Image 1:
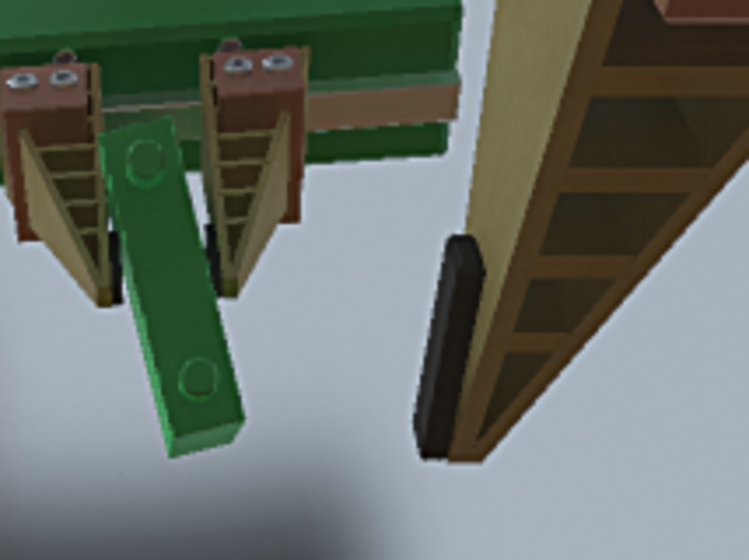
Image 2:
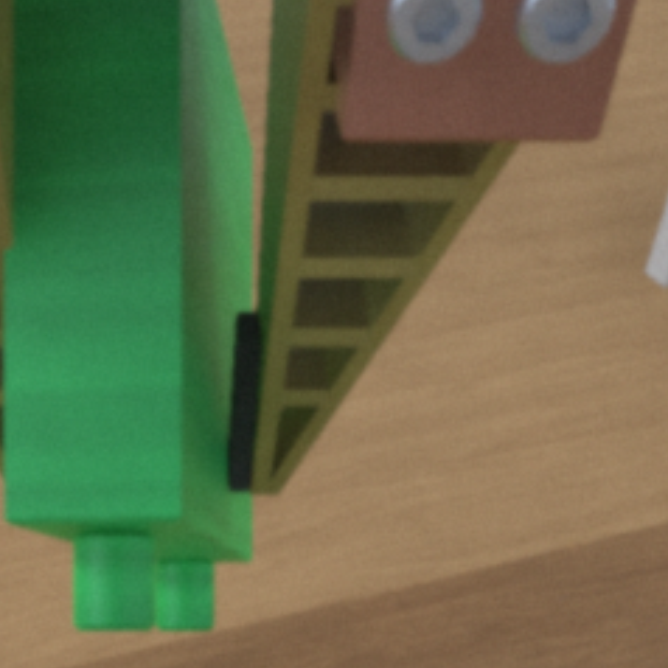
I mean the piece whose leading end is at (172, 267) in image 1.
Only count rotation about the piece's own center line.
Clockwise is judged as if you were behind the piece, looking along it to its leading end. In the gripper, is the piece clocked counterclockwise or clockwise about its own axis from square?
clockwise
